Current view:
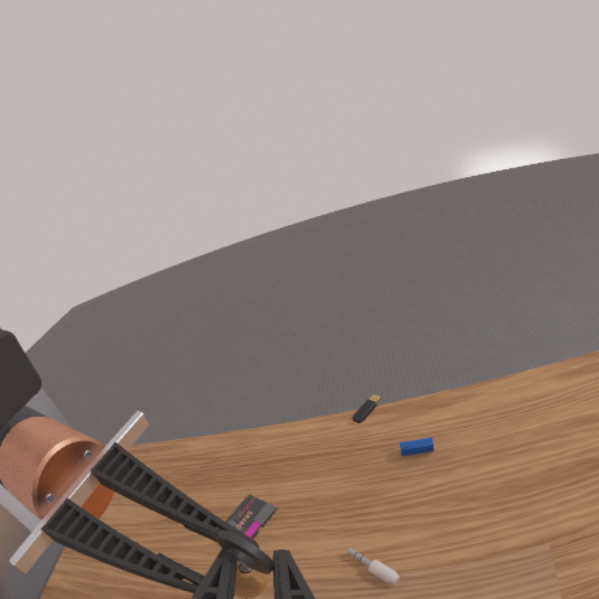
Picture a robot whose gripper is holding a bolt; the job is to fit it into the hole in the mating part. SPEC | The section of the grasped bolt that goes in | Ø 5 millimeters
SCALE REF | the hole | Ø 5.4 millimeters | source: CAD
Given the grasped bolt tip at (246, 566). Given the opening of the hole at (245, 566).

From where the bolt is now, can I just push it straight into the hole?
Yes. It's lined up and straight, so guide it straight in.
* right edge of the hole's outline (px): (253, 567)
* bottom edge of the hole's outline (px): (245, 573)
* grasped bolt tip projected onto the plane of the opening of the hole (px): (246, 566)
